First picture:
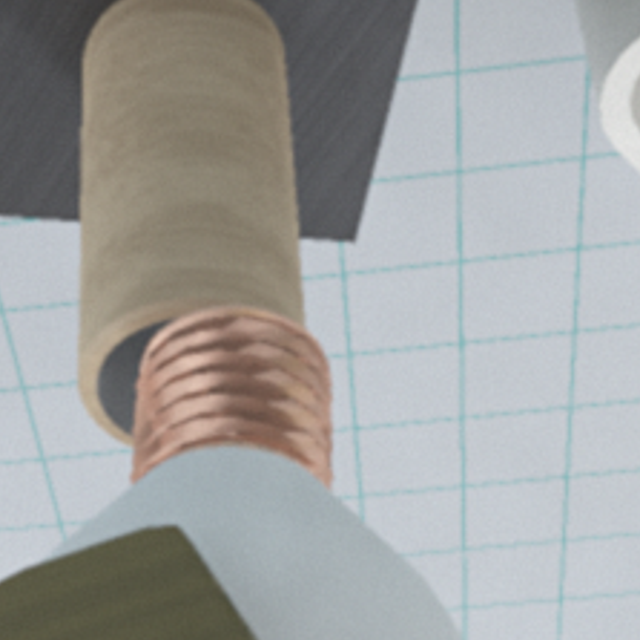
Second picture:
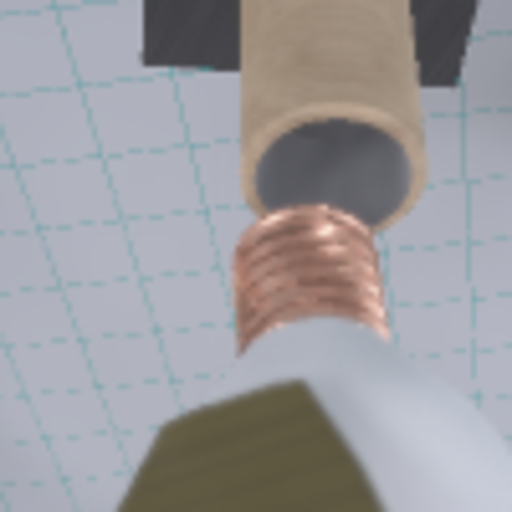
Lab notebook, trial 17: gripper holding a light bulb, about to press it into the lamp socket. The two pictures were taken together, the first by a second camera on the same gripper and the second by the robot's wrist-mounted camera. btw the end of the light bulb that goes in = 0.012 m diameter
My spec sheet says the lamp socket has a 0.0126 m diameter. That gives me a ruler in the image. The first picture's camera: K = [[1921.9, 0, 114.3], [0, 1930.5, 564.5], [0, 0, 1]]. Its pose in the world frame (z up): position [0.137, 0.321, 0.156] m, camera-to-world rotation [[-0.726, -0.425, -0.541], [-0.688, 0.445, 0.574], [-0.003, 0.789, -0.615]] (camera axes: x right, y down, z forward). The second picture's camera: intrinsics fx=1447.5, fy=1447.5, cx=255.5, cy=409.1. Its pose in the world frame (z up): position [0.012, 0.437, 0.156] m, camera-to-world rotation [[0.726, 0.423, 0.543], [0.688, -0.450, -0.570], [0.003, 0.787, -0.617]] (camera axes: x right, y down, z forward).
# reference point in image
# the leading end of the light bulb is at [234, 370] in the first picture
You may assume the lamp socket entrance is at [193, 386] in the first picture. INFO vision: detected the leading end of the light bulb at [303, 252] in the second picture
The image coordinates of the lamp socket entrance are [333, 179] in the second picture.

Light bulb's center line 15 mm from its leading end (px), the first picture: [229, 558]
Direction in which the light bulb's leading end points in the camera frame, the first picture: [0.06, -0.77, 0.63]
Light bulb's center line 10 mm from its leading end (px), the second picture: [314, 348]
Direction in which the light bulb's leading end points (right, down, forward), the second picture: [-0.06, -0.80, 0.60]
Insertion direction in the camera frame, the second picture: [0.00, -0.79, 0.62]
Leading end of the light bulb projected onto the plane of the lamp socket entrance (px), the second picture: [302, 224]
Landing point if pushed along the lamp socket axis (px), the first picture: [233, 332]
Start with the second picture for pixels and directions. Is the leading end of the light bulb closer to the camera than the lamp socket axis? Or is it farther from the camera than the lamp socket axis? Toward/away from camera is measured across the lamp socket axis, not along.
Farther
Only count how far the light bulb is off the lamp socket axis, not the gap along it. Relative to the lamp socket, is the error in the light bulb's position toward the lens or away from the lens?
Away from the lens
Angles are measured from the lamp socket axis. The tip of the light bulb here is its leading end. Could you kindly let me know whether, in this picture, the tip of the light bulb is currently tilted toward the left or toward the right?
The tip is tilted toward the left.
